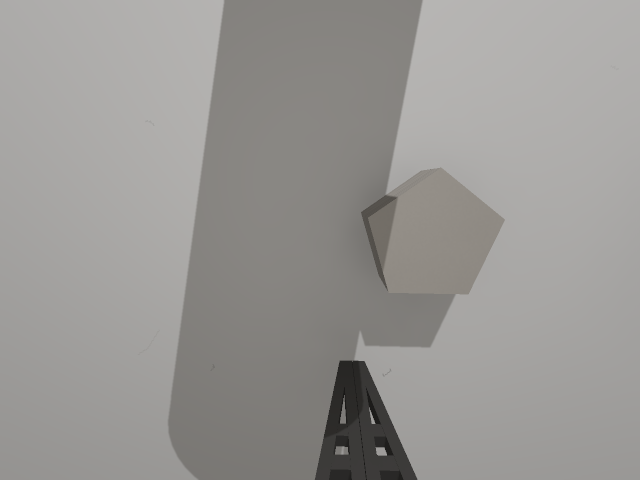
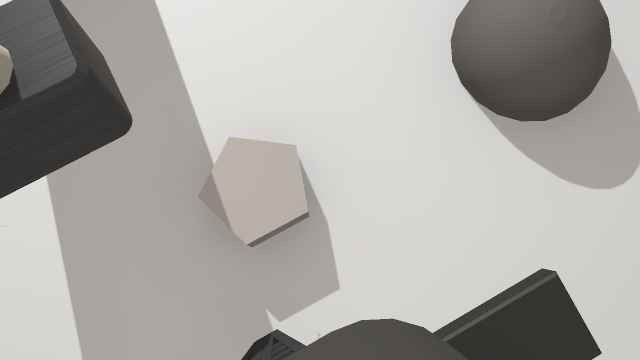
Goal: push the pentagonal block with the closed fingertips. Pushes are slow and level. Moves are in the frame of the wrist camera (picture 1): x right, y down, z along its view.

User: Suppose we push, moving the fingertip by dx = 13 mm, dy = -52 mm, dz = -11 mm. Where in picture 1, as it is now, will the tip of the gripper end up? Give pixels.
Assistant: (394, 227)

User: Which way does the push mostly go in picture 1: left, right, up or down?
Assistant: up

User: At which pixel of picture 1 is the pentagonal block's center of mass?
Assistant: (424, 235)

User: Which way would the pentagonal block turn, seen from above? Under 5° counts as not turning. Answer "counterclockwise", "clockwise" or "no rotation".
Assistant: clockwise

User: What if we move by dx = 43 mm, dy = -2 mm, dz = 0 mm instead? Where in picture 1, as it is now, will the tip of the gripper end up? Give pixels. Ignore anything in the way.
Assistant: (463, 359)
